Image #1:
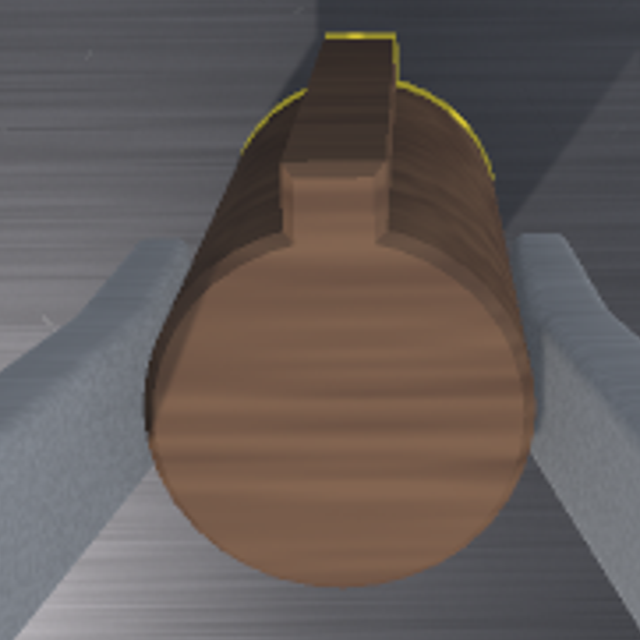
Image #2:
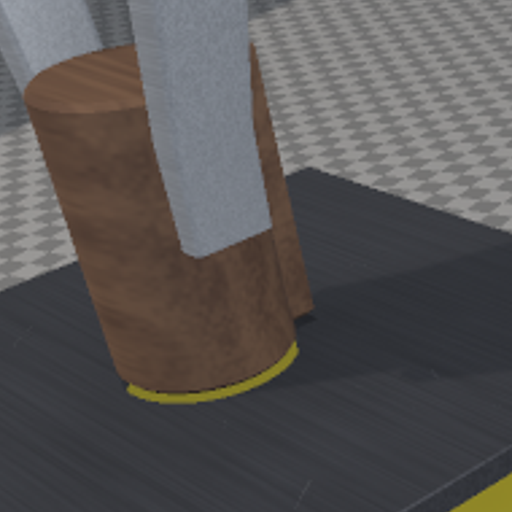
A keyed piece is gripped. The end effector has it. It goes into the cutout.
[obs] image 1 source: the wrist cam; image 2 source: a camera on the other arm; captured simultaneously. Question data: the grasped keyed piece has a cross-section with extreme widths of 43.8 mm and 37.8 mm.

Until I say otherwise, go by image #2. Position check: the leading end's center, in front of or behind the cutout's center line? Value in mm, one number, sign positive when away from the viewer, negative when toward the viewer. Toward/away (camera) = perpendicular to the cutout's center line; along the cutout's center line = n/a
0

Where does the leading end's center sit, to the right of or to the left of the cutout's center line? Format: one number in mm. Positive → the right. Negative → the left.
0

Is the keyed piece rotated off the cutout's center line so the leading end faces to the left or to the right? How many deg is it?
0°
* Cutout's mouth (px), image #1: (363, 205)
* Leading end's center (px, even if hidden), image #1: (363, 208)
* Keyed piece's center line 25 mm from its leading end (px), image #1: (354, 280)
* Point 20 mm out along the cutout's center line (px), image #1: (357, 260)
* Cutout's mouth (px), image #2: (209, 357)
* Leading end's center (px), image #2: (207, 352)
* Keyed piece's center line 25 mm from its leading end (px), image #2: (174, 238)
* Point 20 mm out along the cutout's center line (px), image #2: (183, 267)
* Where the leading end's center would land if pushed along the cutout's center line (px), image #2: (209, 357)
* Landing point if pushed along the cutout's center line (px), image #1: (363, 205)
